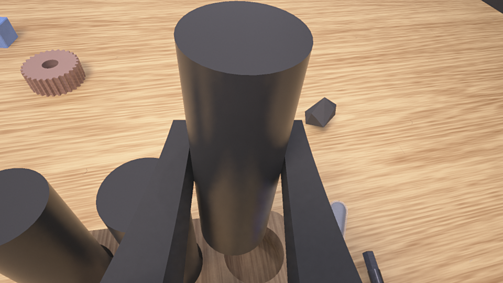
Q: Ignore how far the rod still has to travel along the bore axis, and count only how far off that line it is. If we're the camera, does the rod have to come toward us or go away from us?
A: away from us
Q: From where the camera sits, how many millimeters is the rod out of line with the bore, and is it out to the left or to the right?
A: 10.9 mm, to the left
